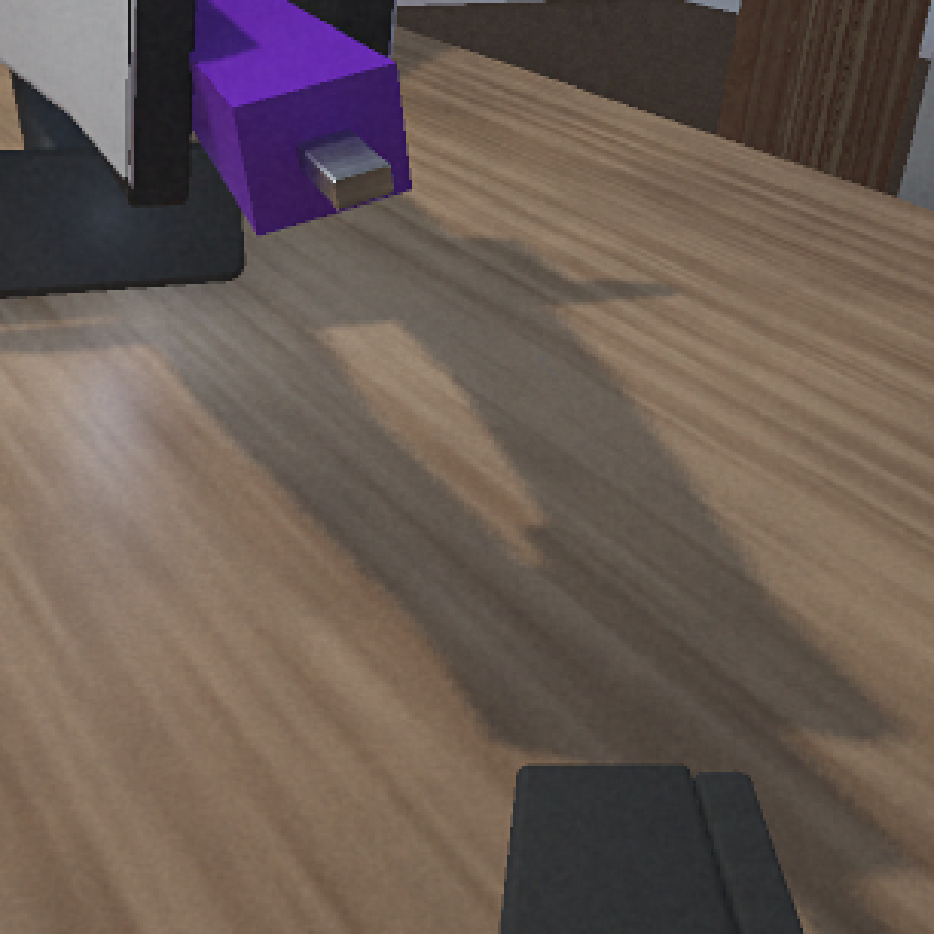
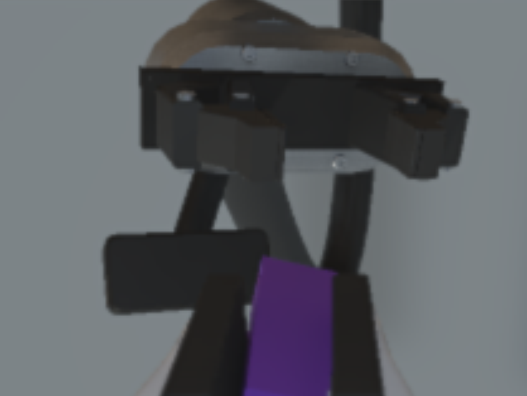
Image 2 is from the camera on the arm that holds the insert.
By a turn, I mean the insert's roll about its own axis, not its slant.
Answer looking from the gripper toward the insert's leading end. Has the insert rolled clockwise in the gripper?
yes
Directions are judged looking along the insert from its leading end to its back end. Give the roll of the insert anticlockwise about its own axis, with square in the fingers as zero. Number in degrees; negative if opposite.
13.9
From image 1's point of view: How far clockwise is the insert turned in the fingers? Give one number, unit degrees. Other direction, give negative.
-13.9
